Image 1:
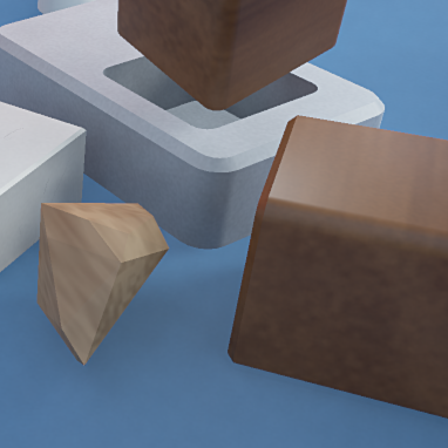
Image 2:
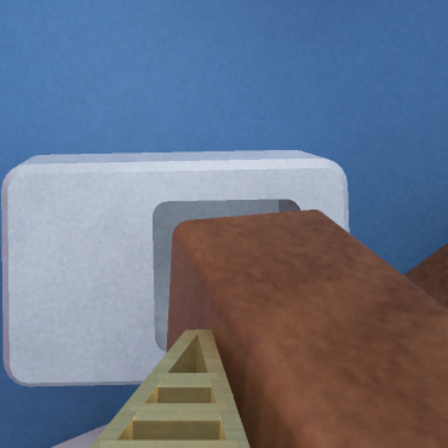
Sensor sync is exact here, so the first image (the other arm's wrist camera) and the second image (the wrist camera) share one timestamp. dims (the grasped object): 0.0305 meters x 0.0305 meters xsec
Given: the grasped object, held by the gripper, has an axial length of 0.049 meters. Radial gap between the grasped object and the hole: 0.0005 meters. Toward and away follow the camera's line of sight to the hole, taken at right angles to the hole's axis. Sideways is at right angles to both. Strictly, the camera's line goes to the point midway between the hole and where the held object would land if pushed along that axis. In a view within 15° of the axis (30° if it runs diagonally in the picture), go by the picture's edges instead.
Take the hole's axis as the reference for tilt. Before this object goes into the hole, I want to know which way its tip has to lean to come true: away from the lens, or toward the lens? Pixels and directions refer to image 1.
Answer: Toward the lens
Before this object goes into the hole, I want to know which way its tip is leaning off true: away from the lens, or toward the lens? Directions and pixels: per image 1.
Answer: Away from the lens
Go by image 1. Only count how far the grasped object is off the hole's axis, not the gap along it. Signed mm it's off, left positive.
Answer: -1.7 mm
